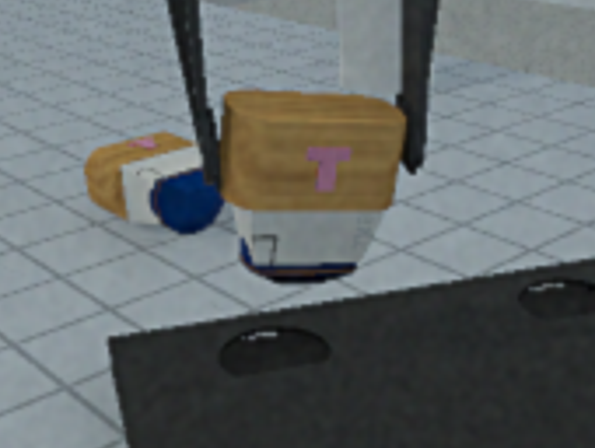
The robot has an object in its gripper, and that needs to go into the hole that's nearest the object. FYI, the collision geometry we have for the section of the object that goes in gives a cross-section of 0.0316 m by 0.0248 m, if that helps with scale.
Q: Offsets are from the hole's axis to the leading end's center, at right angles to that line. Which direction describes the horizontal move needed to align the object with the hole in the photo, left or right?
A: Left
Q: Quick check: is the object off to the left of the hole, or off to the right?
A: It's off to the right.
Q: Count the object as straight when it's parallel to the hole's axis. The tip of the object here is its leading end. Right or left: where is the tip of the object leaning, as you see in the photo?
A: left
